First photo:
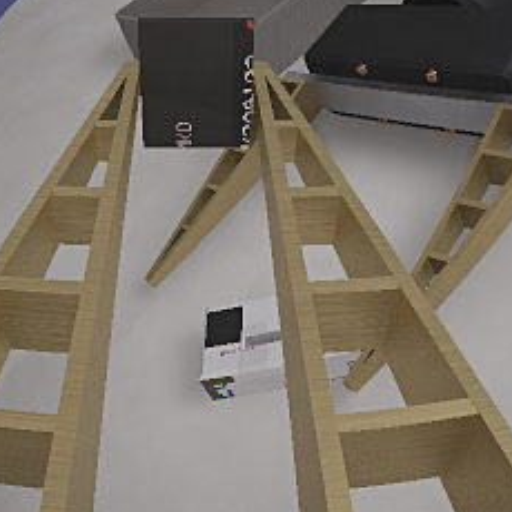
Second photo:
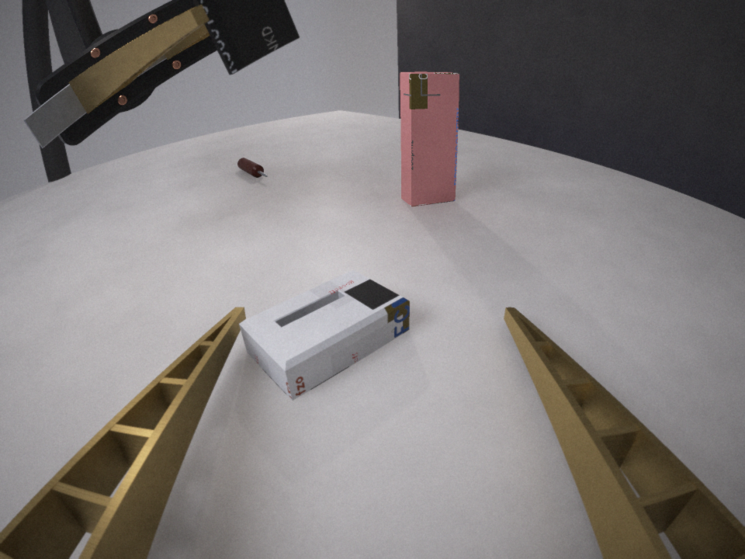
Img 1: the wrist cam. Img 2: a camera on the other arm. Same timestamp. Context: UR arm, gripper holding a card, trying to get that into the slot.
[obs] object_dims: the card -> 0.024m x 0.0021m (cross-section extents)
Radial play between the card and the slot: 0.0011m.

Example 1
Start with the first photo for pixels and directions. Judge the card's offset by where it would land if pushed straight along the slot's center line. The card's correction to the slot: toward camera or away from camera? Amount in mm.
Away from camera, 7 mm.
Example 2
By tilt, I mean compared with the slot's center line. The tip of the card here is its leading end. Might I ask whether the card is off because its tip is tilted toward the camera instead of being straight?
No
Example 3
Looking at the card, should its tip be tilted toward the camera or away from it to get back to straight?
toward
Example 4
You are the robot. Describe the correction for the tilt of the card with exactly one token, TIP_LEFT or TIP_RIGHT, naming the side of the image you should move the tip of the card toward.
TIP_RIGHT
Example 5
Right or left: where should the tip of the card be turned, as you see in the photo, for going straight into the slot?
right
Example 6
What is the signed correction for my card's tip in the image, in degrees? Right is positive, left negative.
19.9°
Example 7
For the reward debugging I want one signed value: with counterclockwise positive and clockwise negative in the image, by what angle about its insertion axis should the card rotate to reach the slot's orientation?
-4.3°
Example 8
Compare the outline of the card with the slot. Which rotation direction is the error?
Counterclockwise
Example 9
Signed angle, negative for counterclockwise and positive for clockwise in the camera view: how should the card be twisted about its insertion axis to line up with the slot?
4.3°
